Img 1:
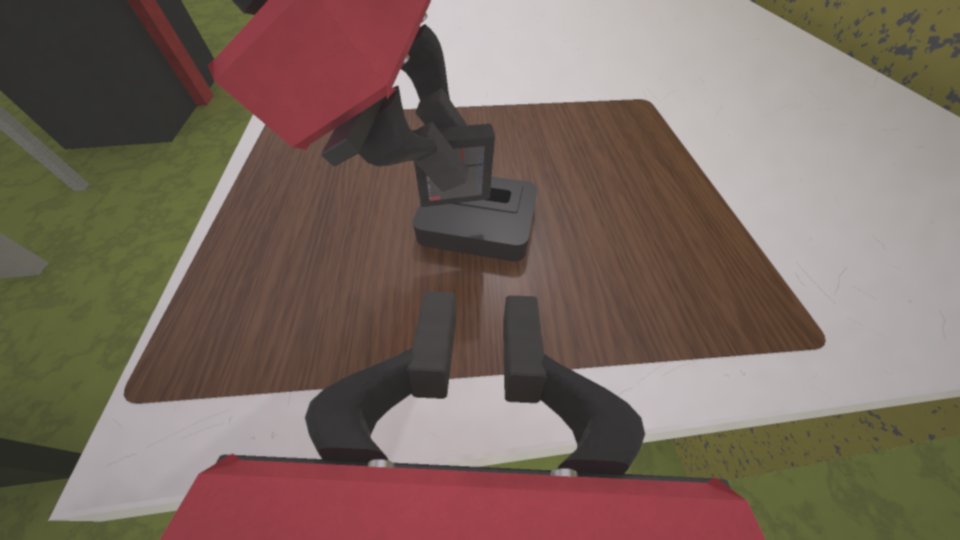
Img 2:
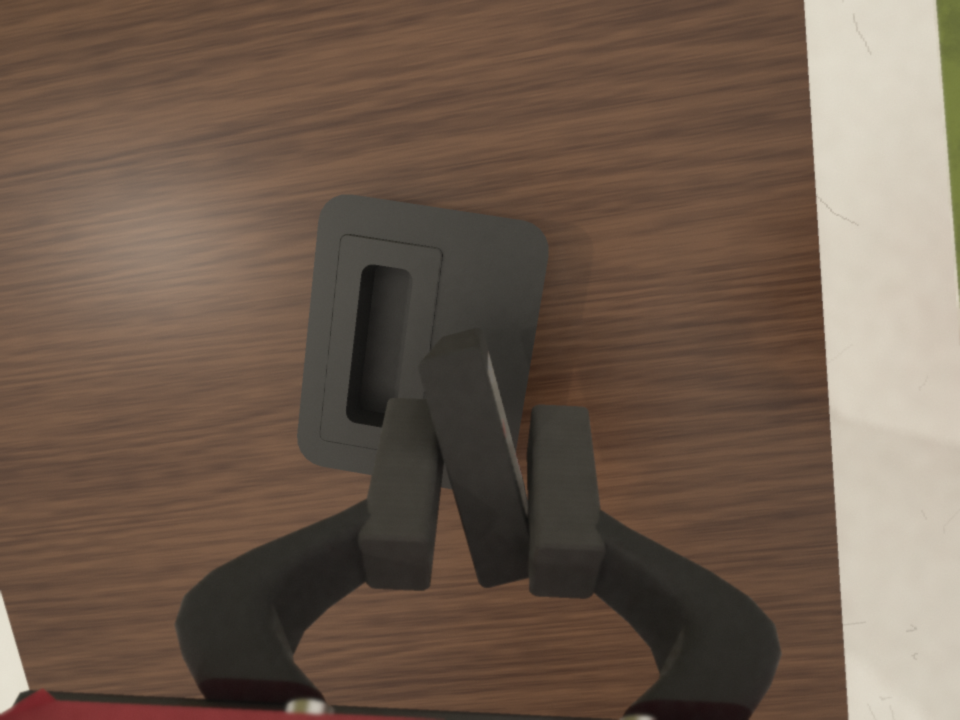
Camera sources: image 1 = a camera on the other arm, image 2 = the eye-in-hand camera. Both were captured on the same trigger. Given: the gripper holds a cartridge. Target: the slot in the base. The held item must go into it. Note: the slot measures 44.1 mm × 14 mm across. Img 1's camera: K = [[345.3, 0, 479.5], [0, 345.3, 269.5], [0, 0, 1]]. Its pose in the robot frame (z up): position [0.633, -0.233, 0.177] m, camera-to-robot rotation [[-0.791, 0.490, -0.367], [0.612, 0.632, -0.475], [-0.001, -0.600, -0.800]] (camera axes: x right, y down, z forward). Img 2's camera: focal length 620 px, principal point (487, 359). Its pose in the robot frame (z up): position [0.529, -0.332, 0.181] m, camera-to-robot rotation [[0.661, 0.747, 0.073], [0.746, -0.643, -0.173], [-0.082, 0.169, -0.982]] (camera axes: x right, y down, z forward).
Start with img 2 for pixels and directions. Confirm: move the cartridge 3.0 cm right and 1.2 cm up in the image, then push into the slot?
No. That move goes the wrong way. Swing the cartridge's back end 5° left and 3° down in the image, pivoting on its leading end. Turn it 24° clockwise, as seen from its back end. Shift the cartridge 3.0 cm left and 1.2 cm up in the image. Then guide it straight in.
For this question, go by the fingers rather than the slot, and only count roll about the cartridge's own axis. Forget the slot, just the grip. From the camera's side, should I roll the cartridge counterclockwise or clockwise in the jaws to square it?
clockwise
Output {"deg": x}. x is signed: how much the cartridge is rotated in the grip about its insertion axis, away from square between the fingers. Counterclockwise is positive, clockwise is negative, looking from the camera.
{"deg": 18}
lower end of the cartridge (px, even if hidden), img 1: (454, 197)
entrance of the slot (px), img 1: (479, 192)
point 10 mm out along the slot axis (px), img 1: (479, 180)
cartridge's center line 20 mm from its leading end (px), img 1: (453, 170)
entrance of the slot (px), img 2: (378, 347)
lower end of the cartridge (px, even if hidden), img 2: (482, 415)
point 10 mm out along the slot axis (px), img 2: (368, 353)
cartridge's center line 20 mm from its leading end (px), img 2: (481, 436)
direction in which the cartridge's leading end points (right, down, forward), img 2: [0.00, -0.12, 0.99]
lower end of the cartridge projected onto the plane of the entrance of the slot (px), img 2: (489, 394)
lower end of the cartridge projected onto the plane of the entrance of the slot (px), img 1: (456, 222)
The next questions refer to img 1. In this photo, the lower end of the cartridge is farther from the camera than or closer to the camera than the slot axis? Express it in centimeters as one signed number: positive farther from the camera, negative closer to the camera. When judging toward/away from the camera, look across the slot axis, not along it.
-2.9
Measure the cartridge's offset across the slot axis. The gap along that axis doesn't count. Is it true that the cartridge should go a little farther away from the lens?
Yes
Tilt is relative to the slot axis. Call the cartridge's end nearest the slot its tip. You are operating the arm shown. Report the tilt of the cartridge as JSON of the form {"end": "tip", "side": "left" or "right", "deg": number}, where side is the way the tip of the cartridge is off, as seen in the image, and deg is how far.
{"end": "tip", "side": "left", "deg": 2}
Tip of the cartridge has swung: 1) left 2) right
1
